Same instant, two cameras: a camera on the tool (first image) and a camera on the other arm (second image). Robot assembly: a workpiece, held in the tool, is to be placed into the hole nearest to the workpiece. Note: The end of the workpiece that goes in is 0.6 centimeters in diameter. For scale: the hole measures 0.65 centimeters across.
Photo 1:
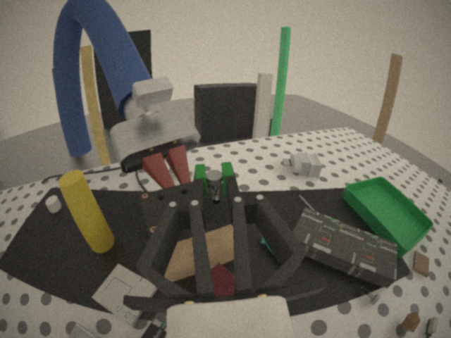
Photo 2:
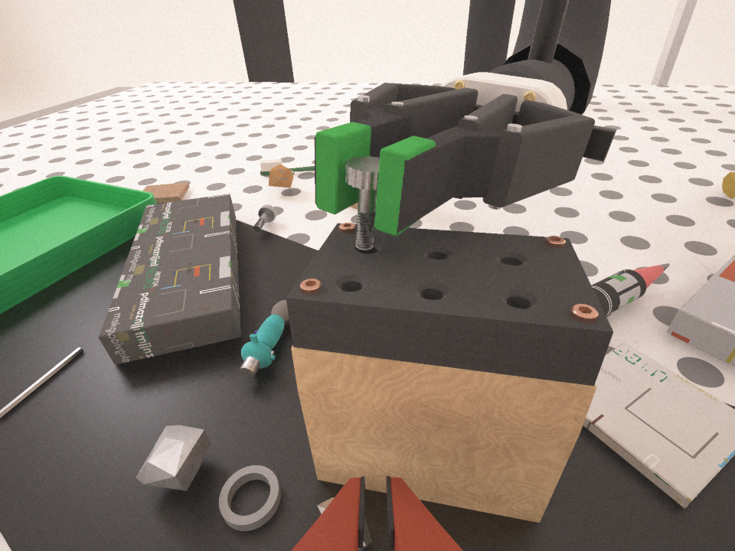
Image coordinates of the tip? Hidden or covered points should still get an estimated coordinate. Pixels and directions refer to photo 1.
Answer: (216, 198)
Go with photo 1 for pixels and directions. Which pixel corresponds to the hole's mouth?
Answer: (216, 200)
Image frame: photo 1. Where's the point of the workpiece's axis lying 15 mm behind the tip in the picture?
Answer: (215, 186)
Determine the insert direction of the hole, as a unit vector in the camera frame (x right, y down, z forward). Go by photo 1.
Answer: [-0.07, 0.80, 0.60]
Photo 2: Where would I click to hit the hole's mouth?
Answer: (368, 247)
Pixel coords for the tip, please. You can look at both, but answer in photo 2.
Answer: (364, 246)
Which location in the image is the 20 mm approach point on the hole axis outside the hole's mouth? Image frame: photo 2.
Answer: (366, 190)
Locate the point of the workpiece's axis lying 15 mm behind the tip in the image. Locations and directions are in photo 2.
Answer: (367, 204)
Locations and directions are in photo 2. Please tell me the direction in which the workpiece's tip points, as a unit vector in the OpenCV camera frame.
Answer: [-0.06, 0.83, 0.56]
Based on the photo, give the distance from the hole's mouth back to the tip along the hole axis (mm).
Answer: 1.3
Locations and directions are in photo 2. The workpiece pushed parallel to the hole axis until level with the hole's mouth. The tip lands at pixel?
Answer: (364, 249)
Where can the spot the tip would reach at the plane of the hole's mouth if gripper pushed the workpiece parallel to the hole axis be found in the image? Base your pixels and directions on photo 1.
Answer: (216, 199)
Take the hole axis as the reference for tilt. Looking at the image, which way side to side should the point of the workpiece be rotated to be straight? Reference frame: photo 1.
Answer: Left
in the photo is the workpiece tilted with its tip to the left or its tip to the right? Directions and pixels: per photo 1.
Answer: right
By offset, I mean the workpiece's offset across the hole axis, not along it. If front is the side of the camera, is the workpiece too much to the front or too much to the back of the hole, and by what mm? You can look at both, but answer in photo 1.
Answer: Too much to the back, 2.1 mm.
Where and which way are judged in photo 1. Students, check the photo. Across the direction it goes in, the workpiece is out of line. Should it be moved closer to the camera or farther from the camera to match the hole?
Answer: Closer
